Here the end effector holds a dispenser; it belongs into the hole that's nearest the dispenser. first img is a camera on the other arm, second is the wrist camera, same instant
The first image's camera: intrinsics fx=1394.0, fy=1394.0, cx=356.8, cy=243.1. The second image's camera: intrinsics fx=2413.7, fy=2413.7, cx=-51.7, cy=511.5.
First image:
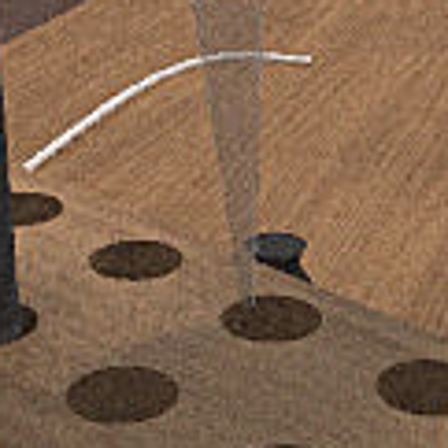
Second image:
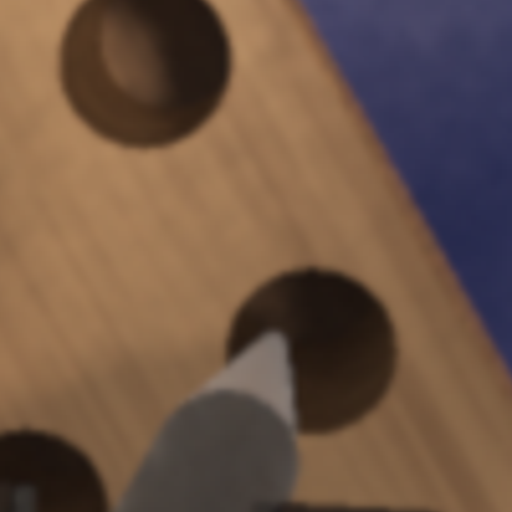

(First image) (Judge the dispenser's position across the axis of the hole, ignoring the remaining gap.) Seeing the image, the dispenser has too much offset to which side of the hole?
The left
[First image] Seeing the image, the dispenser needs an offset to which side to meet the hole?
The right
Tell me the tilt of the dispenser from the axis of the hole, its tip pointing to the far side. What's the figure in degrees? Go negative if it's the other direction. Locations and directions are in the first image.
0.9
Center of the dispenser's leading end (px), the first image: (248, 304)
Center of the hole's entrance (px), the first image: (271, 318)
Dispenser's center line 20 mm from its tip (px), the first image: (240, 190)
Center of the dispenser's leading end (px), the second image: (273, 343)
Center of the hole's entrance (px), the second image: (311, 352)
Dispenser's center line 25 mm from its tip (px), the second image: (254, 392)
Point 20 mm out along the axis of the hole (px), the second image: (312, 391)
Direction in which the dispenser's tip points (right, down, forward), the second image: [0.20, -0.23, 0.95]
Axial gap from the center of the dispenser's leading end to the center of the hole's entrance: 2.4 mm
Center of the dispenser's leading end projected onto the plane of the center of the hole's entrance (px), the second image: (274, 339)
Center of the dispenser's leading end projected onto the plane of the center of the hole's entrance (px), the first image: (247, 317)
